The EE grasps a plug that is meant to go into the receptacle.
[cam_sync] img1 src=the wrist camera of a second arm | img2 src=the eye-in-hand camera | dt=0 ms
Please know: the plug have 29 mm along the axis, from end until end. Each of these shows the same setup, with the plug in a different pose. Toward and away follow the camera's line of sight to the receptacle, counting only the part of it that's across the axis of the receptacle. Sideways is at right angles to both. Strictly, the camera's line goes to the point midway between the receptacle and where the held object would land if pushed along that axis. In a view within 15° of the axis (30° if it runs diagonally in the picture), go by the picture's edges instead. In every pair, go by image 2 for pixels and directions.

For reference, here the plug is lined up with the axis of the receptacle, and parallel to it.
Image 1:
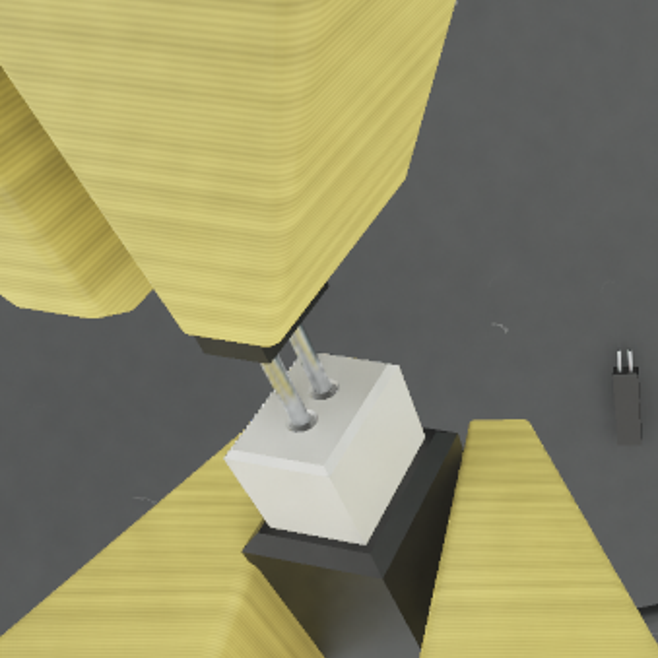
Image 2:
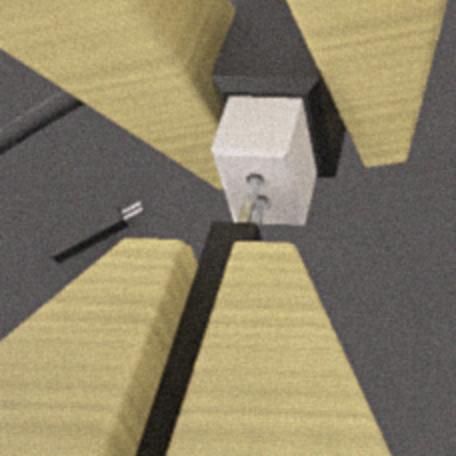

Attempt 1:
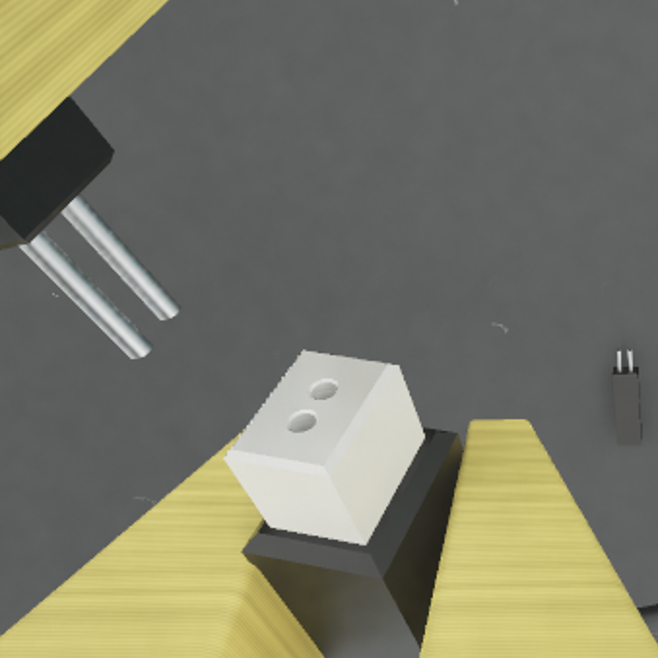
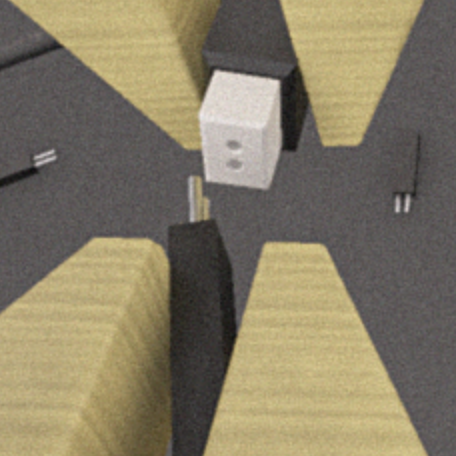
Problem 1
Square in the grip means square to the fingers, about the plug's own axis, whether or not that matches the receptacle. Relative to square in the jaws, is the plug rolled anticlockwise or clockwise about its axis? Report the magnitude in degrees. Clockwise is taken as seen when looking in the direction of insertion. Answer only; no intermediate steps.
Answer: 0 degrees
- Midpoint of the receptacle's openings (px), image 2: (234, 155)

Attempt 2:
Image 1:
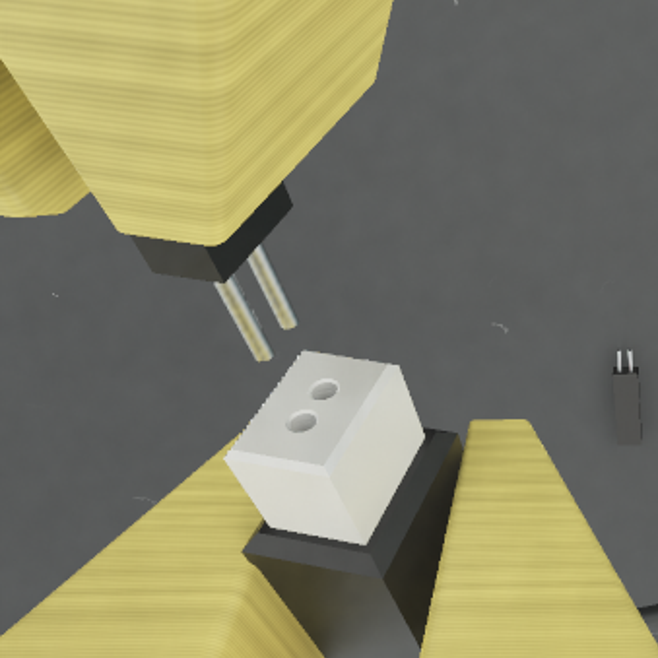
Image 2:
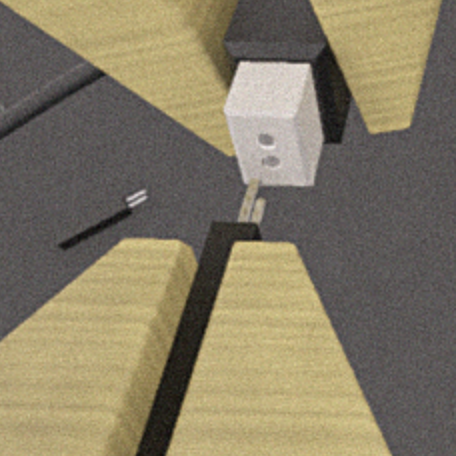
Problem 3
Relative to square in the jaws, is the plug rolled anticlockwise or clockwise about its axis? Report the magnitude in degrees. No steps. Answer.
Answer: 0 degrees
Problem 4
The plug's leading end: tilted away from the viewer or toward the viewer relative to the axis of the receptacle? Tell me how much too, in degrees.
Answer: 0 degrees
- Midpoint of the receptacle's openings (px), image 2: (268, 152)
